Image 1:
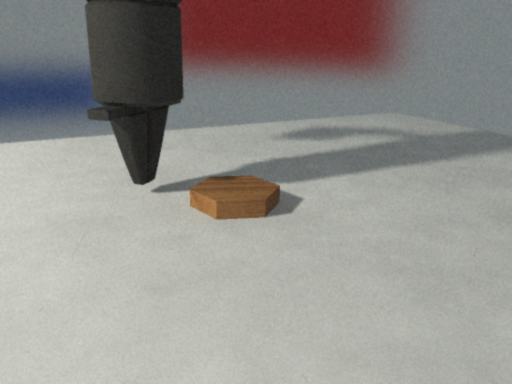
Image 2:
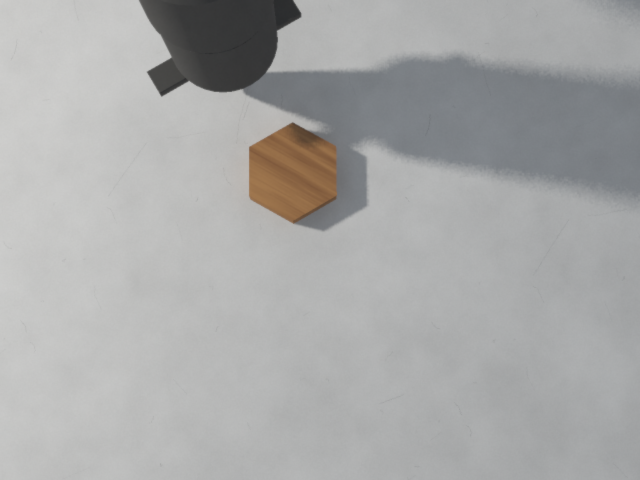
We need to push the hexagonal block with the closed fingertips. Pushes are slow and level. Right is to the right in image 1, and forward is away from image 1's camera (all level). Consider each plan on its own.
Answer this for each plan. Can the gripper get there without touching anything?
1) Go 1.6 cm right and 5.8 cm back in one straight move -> Yes.
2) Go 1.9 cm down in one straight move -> No.
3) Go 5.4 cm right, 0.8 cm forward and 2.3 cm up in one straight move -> Yes.
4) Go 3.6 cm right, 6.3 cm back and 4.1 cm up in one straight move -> Yes.
